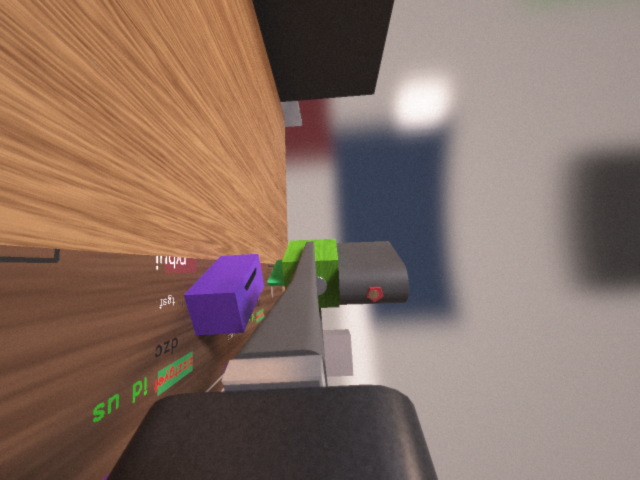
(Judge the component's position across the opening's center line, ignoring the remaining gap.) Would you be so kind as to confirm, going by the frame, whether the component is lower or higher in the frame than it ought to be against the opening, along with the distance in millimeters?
Higher, 3.5 mm
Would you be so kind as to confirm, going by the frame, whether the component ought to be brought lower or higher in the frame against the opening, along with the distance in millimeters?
Lower, 3.5 mm
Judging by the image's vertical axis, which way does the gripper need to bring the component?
Down
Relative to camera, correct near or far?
Far
